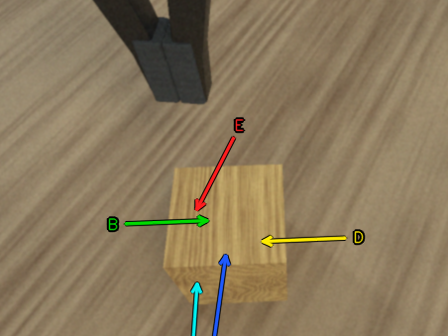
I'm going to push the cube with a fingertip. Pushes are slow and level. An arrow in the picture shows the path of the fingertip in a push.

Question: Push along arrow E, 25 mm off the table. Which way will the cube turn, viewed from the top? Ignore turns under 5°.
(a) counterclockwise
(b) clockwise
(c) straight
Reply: a
